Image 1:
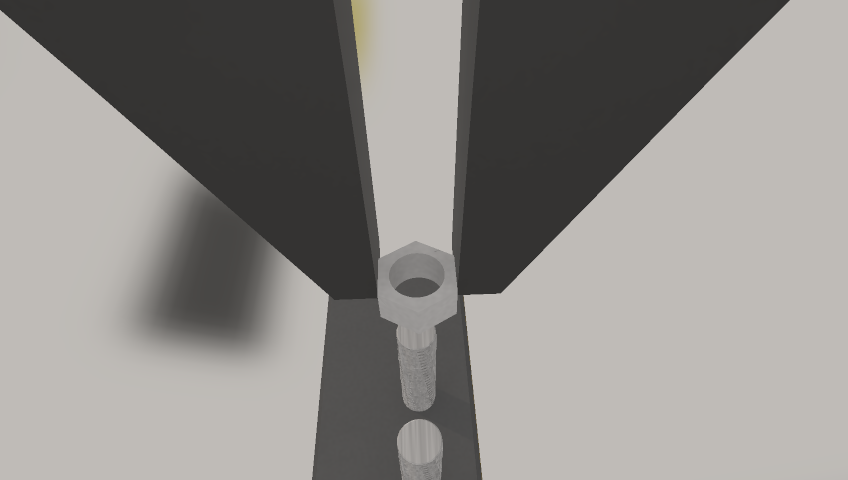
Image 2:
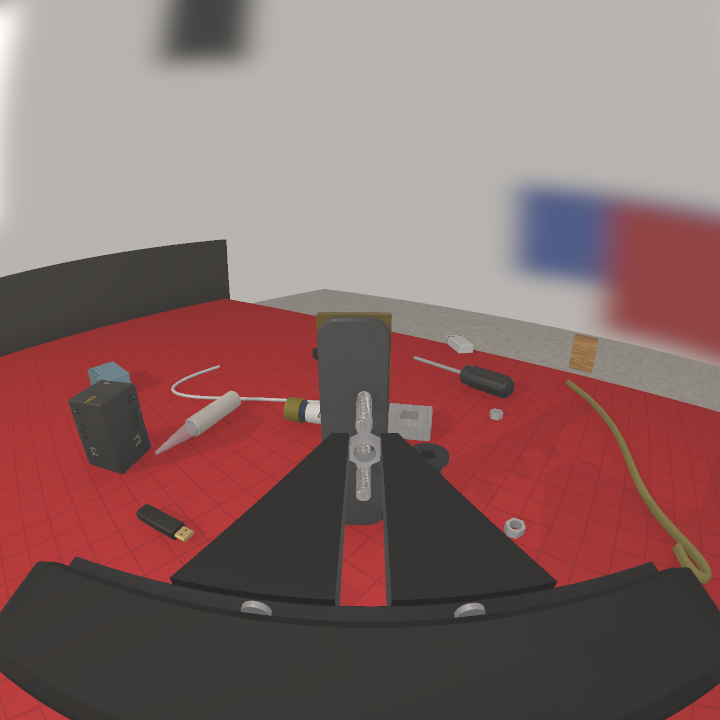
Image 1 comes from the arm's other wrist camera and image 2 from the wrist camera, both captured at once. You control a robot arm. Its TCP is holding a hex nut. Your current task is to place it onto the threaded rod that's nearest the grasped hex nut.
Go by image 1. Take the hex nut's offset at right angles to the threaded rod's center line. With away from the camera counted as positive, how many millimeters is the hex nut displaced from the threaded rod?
-1 mm

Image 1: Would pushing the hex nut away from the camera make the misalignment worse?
No
